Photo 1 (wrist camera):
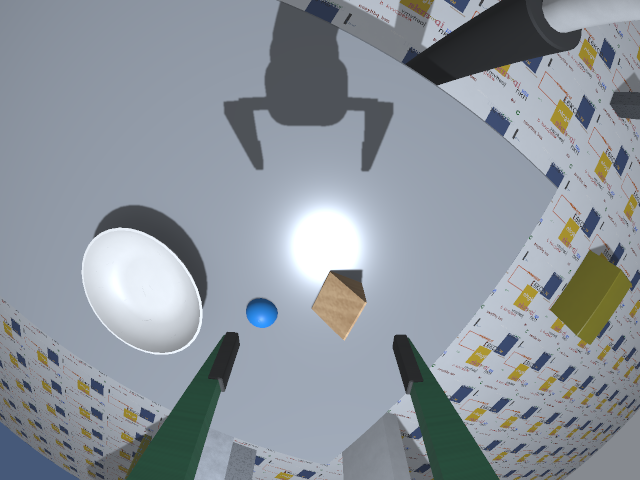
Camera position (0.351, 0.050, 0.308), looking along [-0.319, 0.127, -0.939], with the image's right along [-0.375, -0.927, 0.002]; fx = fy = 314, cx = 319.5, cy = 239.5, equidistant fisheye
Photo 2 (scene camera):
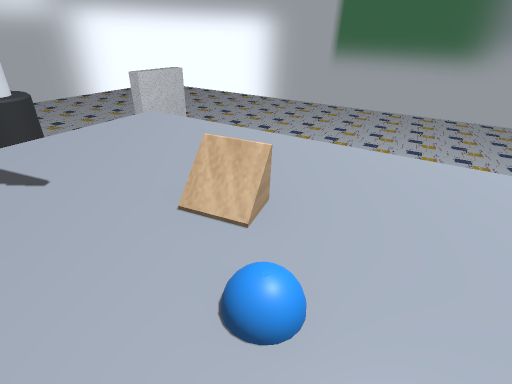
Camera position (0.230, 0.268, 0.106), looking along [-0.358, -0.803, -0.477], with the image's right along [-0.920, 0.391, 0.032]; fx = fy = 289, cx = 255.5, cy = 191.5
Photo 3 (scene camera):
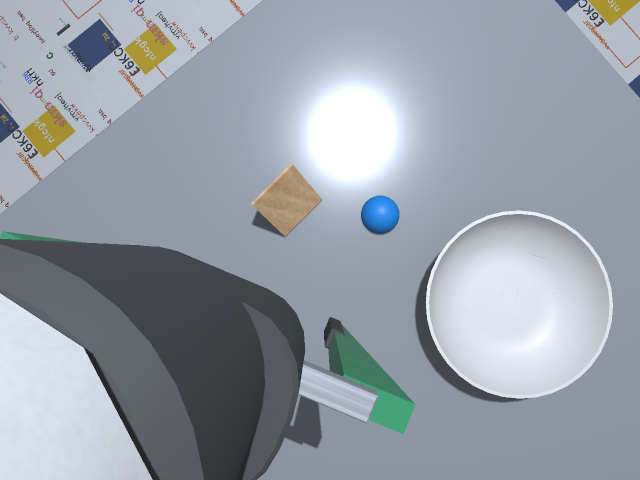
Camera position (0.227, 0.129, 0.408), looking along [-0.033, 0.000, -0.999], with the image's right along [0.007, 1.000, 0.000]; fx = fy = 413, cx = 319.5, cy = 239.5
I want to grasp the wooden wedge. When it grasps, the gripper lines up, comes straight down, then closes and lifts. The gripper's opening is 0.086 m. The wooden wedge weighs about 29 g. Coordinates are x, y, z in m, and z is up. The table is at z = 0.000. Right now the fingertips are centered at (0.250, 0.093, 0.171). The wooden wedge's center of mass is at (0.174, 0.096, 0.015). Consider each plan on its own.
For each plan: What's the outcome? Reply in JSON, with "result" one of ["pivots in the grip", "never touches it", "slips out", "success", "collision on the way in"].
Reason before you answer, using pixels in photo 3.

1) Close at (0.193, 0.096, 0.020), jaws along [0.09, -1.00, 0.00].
Open fingertips: (239, 222) and (329, 213)
Their height above the table: 0.020 m
Way in: clear.
The fingers overlap it by 0.011 m from their tips.
They meet a corner or a slope.
That's too steep for friction to hold.
Answer: {"result": "slips out"}

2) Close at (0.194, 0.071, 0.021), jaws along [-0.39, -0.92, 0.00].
Open fingertips: (215, 201) and (299, 236)
Their height above the table: 0.021 m
Way in: clear.
The fingers overlap it by 0.004 m from their tips.
They meet a corner or a slope.
That's too steep for friction to hold.
Answer: {"result": "slips out"}

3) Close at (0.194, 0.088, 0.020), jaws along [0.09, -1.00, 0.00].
Open fingertips: (230, 223) and (321, 214)
Their height above the table: 0.020 m
Way in: clear.
The fingers overlap it by 0.010 m from their tips.
They meet a corner or a slope.
That's too steep for friction to hold.
Answer: {"result": "slips out"}
